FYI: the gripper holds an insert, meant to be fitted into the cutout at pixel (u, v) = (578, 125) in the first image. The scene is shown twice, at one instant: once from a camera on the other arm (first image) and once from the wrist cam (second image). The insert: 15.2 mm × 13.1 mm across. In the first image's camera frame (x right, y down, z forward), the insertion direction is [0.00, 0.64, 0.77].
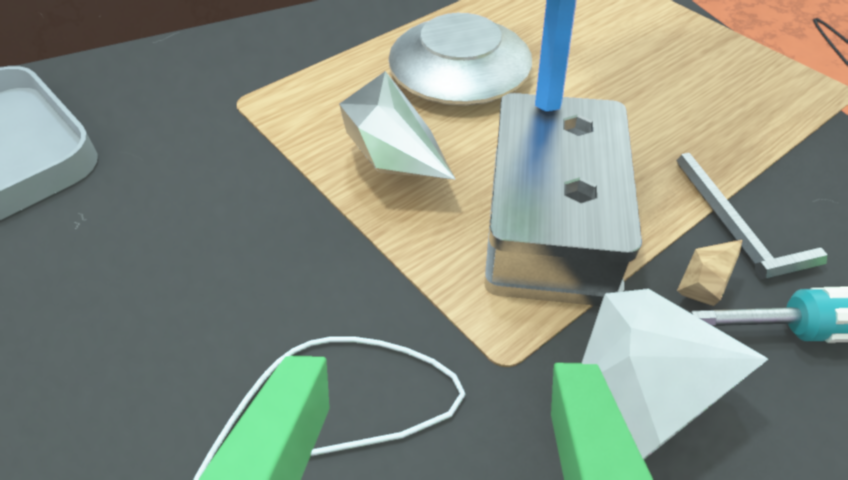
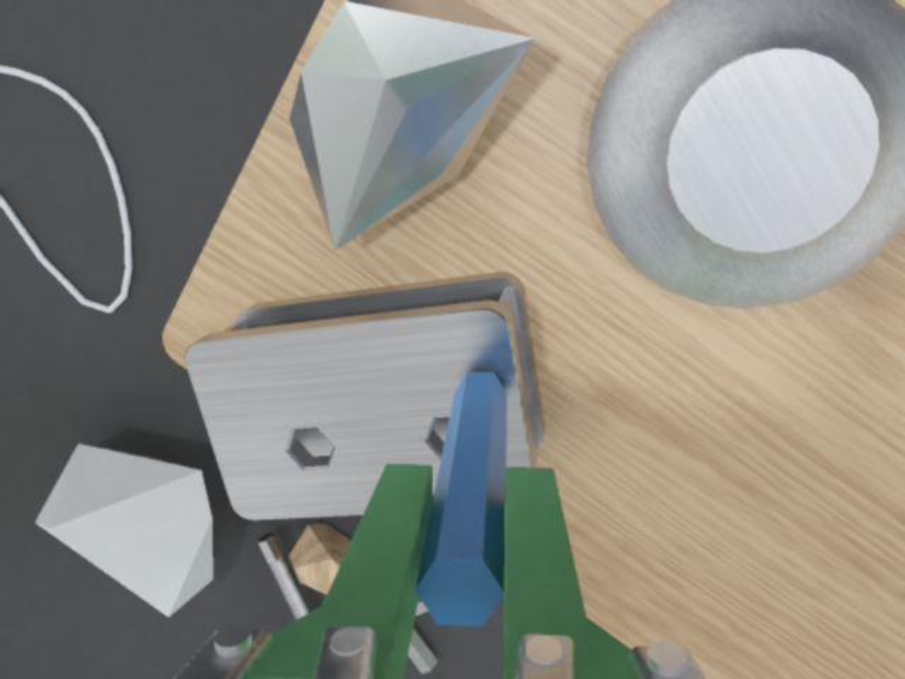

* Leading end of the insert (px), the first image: (548, 103)
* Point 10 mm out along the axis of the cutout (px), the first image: (581, 109)
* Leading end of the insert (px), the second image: (480, 393)
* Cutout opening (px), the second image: (451, 439)
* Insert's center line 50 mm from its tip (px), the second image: (471, 478)
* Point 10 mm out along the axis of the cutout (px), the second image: (444, 455)
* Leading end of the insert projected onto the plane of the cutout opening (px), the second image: (482, 389)
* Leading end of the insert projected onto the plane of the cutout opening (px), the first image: (547, 107)
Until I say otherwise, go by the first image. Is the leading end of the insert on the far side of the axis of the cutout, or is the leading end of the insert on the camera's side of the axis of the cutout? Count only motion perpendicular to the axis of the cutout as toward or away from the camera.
Far side
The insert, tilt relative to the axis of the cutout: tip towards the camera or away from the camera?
Towards
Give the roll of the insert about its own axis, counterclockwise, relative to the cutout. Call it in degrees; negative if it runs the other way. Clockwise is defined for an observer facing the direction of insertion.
-9.5
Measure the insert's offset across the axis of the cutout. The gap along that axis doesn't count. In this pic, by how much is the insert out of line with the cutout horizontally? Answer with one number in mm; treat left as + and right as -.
+16.6 mm
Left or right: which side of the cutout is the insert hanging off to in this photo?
left
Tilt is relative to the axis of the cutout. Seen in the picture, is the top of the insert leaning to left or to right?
left
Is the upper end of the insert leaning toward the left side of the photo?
Yes
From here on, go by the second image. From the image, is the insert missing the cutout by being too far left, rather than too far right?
No
